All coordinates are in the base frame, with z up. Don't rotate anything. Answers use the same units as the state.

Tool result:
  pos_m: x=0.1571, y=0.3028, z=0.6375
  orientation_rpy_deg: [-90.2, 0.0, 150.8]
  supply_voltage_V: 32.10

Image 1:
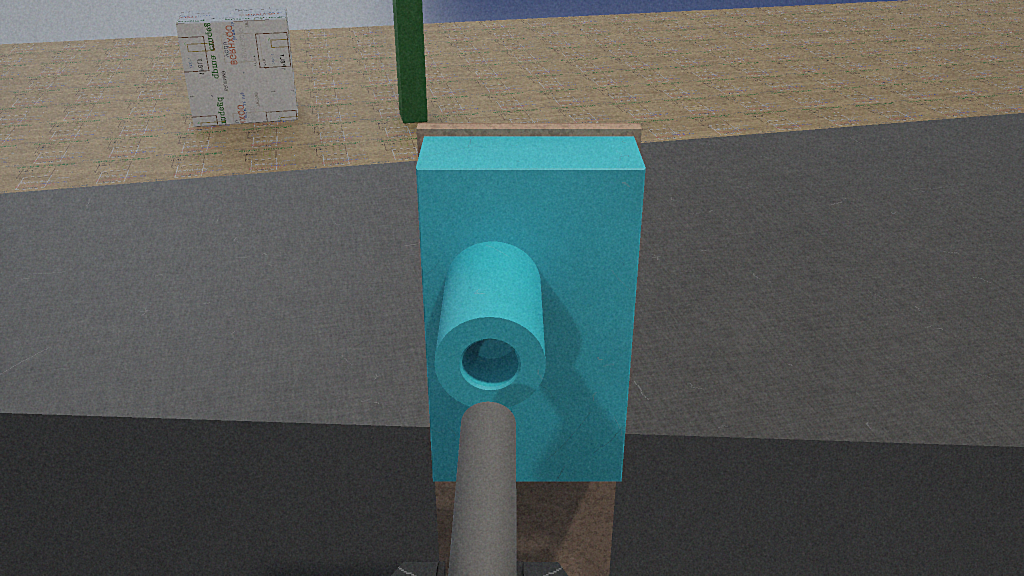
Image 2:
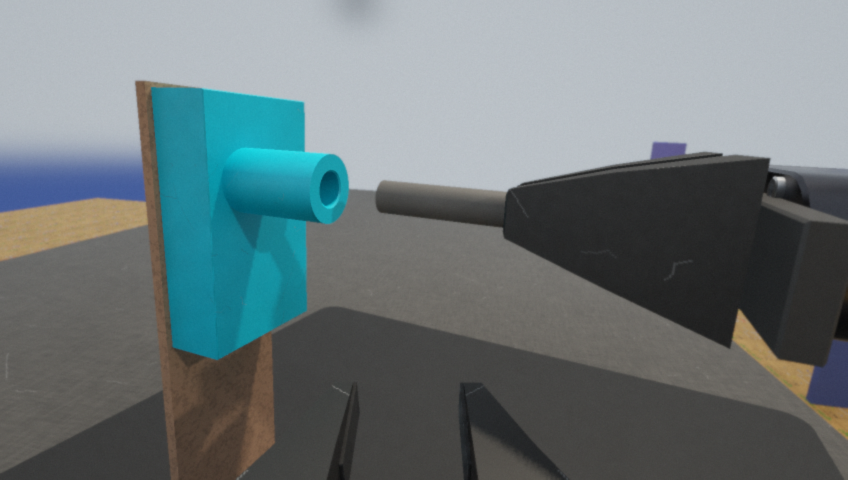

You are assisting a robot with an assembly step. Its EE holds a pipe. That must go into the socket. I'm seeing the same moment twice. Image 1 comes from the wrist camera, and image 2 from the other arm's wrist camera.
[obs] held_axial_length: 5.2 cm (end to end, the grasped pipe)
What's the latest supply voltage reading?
32.10 V
